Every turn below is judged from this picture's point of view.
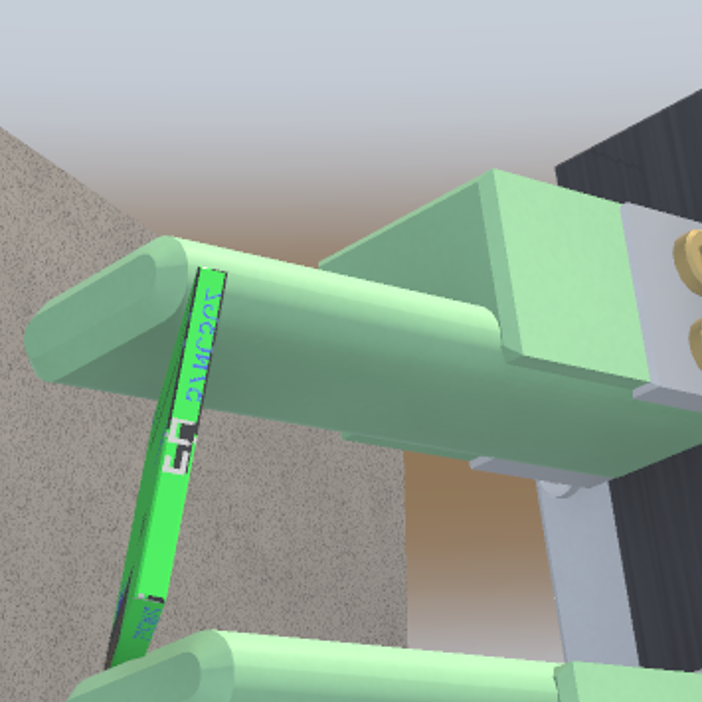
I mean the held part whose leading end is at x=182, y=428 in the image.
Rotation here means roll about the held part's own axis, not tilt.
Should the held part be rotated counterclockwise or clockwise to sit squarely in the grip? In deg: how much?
Counterclockwise, 16°
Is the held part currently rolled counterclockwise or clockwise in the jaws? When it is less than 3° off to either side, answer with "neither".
Clockwise
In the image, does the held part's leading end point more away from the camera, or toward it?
Toward
